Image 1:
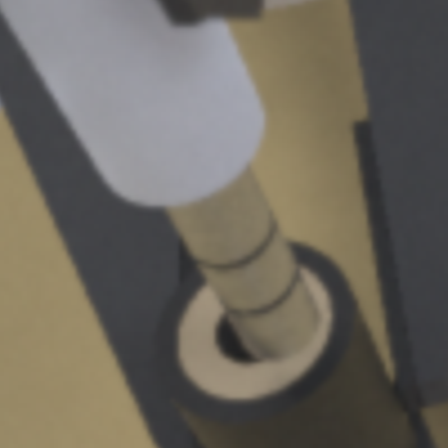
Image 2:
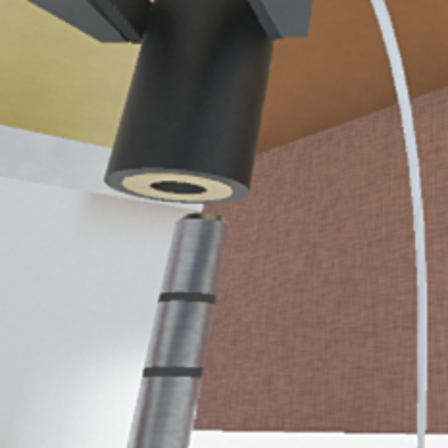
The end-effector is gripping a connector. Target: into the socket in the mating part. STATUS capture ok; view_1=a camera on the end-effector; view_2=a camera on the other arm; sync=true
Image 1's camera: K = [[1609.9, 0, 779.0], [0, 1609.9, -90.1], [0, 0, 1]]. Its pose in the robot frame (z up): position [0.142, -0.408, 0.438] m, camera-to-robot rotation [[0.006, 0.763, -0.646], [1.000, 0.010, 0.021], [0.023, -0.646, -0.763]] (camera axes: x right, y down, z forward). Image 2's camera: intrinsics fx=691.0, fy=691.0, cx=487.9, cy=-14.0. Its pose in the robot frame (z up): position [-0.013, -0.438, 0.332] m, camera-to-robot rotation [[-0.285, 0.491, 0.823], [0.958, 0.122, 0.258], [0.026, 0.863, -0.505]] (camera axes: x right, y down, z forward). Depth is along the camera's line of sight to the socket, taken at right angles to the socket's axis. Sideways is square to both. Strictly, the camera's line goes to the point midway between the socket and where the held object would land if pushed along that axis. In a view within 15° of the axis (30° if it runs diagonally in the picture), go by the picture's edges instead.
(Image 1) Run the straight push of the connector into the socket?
No. Shift the connector 1.9 mm left and 3.3 mm away from the camera. Then slide it straight in.
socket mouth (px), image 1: (255, 327)
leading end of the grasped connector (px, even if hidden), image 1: (283, 330)
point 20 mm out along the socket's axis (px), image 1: (189, 208)
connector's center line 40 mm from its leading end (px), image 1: (137, 51)
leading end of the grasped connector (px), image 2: (204, 216)
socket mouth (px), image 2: (178, 187)
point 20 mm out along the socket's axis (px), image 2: (137, 372)
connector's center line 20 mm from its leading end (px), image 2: (166, 403)
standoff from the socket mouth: 2.9 mm
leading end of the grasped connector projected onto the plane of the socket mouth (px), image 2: (208, 192)
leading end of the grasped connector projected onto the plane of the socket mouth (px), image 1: (291, 345)
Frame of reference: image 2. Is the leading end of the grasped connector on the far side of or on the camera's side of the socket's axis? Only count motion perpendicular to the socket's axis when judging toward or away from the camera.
far side
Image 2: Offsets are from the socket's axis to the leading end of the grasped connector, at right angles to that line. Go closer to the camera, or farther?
Closer.
